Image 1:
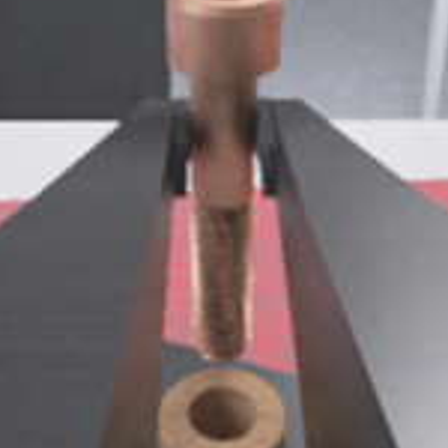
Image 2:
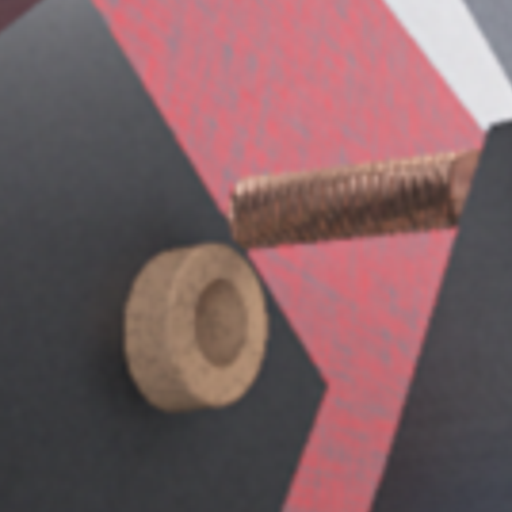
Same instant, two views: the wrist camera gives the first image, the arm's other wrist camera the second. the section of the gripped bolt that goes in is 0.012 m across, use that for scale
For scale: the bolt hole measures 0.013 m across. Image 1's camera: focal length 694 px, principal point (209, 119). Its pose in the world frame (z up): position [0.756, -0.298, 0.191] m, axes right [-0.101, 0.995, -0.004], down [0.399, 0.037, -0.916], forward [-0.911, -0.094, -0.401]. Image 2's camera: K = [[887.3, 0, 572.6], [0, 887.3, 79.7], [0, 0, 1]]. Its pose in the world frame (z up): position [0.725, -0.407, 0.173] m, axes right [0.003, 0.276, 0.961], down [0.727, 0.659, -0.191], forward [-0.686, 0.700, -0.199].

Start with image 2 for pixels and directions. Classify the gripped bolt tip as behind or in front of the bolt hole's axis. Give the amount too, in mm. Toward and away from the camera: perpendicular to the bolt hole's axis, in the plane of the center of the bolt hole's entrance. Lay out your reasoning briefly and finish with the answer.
Image 2: tip at (248, 213), bolt hole at (221, 322)
Image 1: tip at (220, 342), bolt hole at (222, 412)
Let g be the gap along the axis, d the offset away from image 2's camera, and s the offset downward in image 2
s ≈ -15.7 mm
In image 2 it looks 5.1 mm out along the axis: 0.82 g + 0.57 d + 0.04 s = 5.1
In image 1 it looks -0.4 mm across the axis (right is positive): 0.85 d + 0.52 s = -0.4
Solving: g = 0.6 mm, d = 9.1 mm
Final answer: Behind, 9.1 mm

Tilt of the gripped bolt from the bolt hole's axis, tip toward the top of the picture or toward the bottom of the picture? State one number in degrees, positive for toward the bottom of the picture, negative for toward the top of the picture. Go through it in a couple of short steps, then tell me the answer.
Tip at (248, 213)
30 mm back along its center line: (420, 194)
If it were straight, that would be at (421, 182)
The difference has a component of 12.1 px toward the bottom of the picture
At about 6.54 px/mm, that's 12.1 / 6.54 = 1.9 mm
Its rear end leans asin(1.9 / 30) = 4° that way, so its tip points toward the top of the picture
Final answer: -4

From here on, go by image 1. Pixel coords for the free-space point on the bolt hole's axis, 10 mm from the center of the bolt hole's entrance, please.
(222, 371)

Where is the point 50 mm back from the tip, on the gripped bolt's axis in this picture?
(223, 131)

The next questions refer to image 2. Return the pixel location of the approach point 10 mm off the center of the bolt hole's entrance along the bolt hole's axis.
(282, 313)

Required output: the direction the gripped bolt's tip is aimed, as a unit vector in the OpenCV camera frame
[-0.96, 0.13, 0.24]

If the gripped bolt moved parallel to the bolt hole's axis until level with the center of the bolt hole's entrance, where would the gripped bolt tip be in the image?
(245, 214)

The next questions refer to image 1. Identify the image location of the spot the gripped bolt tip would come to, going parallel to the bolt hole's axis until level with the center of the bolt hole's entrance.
(220, 344)

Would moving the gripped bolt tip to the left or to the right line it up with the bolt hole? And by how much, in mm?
Right, 0.4 mm
